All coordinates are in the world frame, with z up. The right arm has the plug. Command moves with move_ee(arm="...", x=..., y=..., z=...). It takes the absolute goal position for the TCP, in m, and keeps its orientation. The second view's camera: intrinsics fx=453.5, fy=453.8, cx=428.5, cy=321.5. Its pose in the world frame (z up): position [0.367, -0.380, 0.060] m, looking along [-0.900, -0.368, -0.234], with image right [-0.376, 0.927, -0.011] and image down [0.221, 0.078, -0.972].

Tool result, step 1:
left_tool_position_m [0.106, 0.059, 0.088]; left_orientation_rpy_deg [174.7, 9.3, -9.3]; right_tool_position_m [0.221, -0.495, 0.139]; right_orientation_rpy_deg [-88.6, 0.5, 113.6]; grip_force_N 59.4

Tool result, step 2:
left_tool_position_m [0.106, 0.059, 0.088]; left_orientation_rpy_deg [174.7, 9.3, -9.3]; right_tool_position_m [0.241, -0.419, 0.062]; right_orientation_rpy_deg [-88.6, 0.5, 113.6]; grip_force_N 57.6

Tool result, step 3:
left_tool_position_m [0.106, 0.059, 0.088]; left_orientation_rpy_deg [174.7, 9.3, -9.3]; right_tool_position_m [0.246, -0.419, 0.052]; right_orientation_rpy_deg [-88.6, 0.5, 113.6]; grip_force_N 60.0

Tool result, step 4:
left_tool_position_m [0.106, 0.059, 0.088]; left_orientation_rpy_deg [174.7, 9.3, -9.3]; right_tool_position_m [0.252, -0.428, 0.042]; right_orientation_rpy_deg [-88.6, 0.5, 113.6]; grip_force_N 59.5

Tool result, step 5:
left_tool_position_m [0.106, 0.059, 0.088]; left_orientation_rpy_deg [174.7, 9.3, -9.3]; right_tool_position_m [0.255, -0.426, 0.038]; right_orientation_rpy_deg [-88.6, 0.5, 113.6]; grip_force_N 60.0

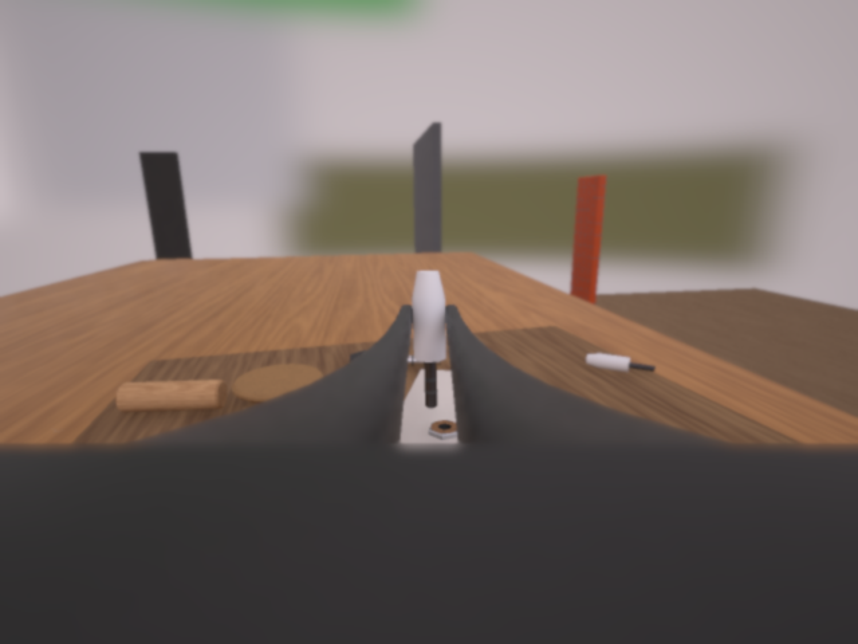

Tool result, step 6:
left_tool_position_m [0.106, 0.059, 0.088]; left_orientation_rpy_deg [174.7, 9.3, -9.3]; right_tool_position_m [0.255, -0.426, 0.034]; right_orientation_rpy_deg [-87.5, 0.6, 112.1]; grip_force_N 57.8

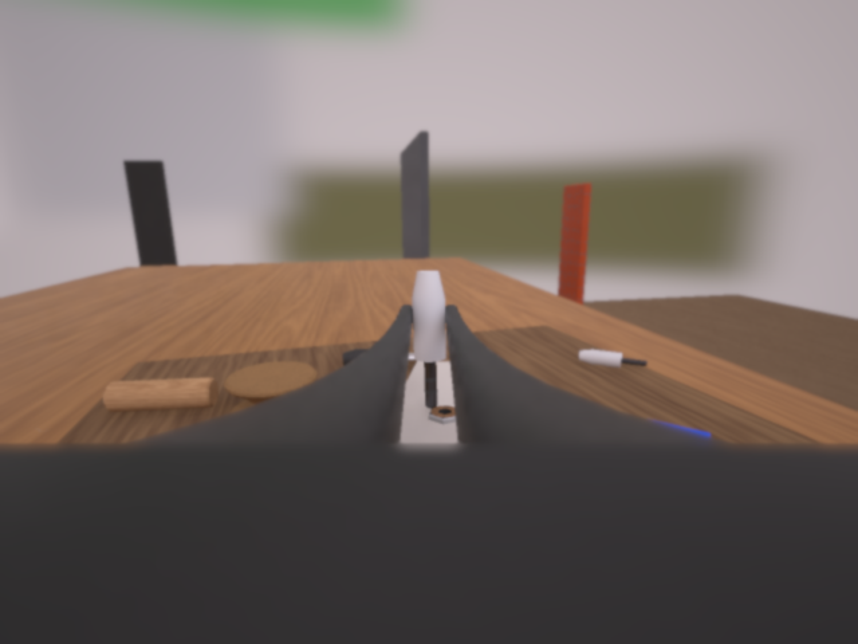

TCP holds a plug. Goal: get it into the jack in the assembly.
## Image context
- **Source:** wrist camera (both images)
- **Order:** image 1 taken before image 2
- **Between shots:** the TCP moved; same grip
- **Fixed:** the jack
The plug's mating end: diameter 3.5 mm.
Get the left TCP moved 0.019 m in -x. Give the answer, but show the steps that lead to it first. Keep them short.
Now at [0.106, 0.059, 0.088]
Move by [-0.019, 0.000, 0.000]
x: 0.106 - 0.019 = 0.087
y: 0.059 + 0.000 = 0.059
z: 0.088 + 0.000 = 0.088
So: move_ee(arm="left", x=0.087, y=0.059, z=0.088)
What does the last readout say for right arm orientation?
[-87.5, 0.6, 112.1]
